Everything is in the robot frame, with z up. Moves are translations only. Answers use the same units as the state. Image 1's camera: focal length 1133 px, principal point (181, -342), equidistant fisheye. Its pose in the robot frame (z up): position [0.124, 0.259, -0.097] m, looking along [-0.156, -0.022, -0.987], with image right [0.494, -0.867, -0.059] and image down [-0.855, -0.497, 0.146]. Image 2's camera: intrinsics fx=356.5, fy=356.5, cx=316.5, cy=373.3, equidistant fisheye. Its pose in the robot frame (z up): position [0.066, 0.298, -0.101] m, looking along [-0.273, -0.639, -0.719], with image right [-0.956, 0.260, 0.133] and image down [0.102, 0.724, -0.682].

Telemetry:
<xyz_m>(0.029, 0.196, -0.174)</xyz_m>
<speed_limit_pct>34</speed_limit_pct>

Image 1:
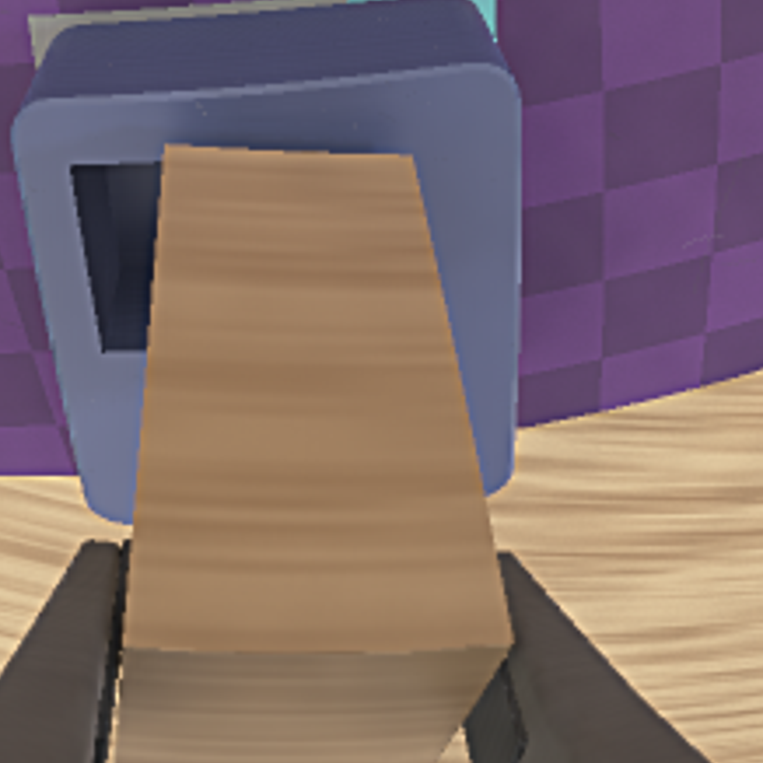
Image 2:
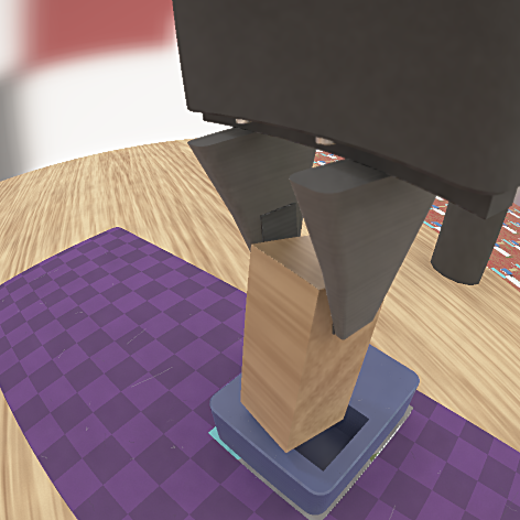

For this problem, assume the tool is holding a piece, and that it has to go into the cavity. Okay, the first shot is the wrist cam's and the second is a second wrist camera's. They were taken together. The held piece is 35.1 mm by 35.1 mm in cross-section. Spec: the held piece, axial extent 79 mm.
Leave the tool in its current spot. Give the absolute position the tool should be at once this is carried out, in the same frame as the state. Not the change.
(0.029, 0.196, -0.174)
